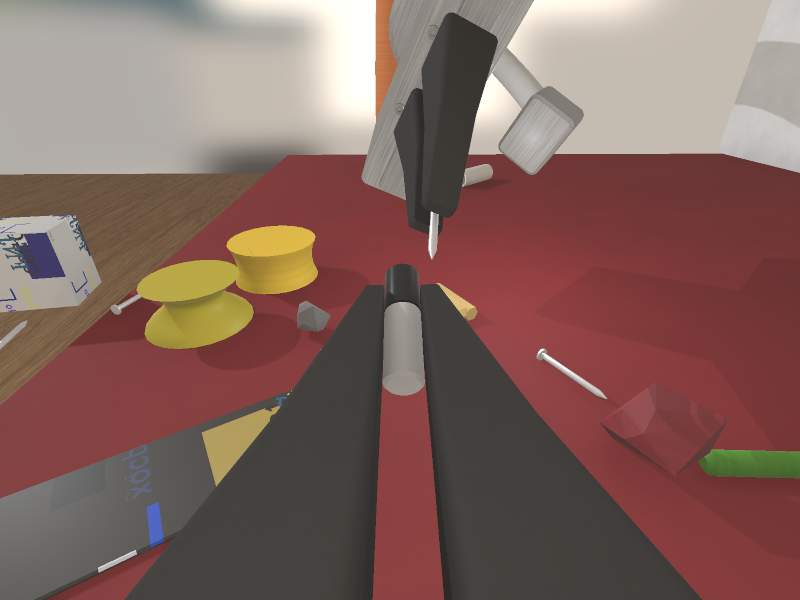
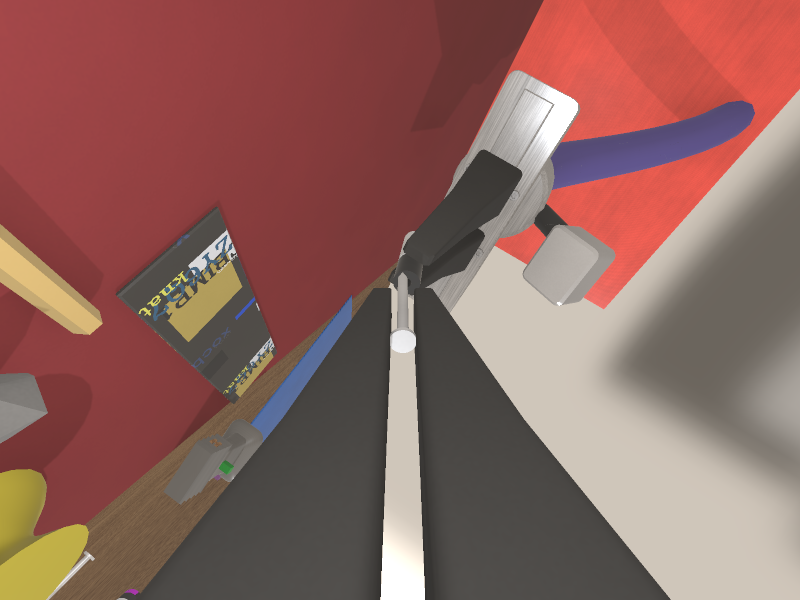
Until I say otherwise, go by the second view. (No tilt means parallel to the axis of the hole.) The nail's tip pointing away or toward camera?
away
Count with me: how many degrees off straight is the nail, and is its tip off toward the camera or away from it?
5 degrees, away from the camera.
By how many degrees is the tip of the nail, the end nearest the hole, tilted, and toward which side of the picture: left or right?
6° to the left
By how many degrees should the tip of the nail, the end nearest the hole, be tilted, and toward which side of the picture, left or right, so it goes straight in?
6° to the right
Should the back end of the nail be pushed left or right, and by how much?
Left, 6°
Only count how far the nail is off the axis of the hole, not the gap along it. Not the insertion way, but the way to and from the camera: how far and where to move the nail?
9 mm farther from the camera
